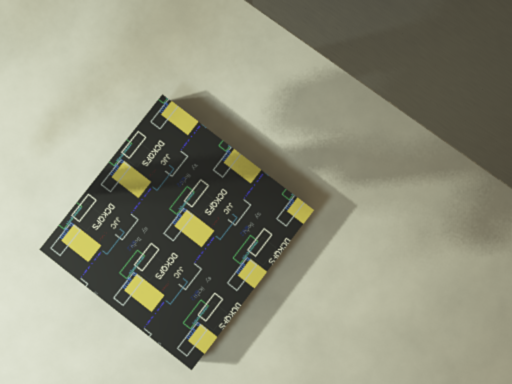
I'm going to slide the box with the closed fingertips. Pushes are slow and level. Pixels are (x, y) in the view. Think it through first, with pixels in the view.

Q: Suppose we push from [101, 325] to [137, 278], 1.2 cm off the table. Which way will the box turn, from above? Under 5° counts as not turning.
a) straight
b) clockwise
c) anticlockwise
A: Center of mass: [179, 229]
Looking along the push, its line passes 0.2 cm left of the center of mass.
That leaves almost no lever to turn it.
Answer: a
